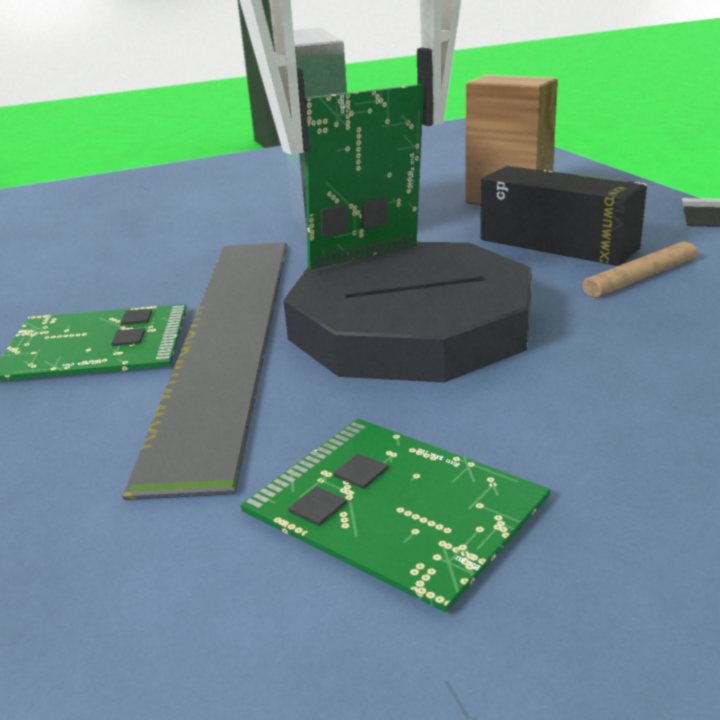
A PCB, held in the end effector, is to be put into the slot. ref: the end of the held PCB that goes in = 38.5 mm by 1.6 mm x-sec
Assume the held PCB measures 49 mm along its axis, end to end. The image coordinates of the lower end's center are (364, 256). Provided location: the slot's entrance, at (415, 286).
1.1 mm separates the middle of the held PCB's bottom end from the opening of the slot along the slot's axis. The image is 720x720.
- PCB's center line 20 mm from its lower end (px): (364, 193)
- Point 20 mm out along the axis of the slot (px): (413, 218)
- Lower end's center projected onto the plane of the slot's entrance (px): (364, 259)
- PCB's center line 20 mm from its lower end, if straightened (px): (360, 192)
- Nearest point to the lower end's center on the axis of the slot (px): (415, 282)
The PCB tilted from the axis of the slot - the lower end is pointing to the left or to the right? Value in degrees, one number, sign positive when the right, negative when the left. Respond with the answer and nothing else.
-4
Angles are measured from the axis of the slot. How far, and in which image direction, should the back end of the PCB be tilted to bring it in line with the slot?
4° to the left
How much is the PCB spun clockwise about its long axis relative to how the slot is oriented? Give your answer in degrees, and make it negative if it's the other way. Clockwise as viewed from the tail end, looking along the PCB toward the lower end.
-22
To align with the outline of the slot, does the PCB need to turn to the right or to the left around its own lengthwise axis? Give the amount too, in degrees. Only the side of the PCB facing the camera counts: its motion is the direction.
22° left
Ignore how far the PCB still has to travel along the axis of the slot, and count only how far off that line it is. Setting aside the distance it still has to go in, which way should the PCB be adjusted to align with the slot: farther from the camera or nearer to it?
Nearer
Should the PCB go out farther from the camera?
No
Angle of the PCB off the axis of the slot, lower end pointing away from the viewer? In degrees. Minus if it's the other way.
1
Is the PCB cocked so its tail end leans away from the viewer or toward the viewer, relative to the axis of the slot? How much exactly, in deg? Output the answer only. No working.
1° toward
